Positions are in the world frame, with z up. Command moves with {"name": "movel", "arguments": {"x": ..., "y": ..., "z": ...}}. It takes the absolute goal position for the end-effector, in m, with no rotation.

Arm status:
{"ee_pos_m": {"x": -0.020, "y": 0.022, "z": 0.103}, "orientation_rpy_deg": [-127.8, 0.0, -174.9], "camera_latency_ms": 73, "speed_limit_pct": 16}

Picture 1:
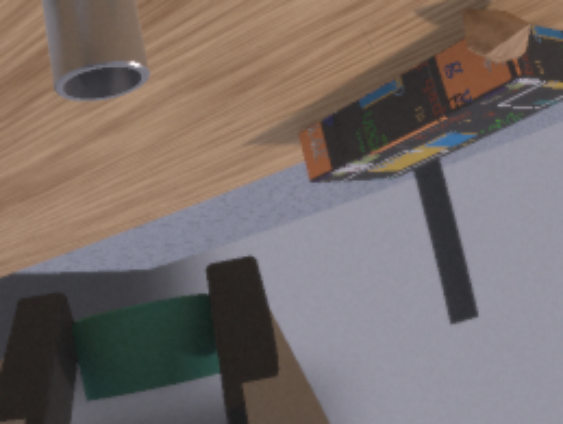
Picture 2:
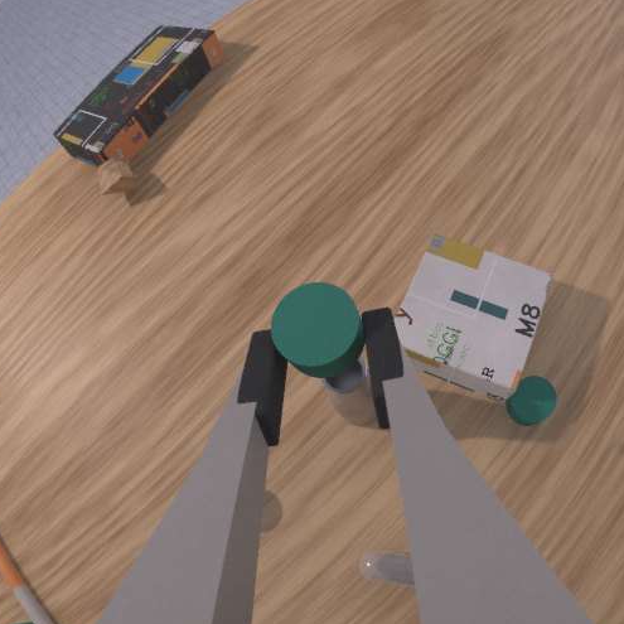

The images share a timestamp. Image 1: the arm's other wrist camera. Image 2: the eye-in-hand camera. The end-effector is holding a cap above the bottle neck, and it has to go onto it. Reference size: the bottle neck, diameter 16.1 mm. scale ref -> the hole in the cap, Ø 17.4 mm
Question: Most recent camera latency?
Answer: 73 ms
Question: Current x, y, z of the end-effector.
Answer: {"x": -0.020, "y": 0.022, "z": 0.103}
